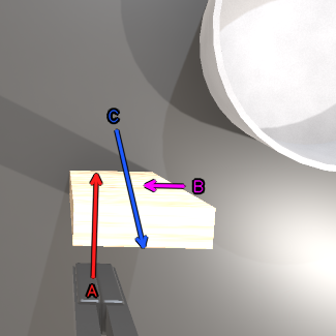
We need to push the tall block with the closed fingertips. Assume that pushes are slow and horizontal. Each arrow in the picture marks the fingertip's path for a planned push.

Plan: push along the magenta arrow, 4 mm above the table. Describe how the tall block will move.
It slides along with almost no turn.
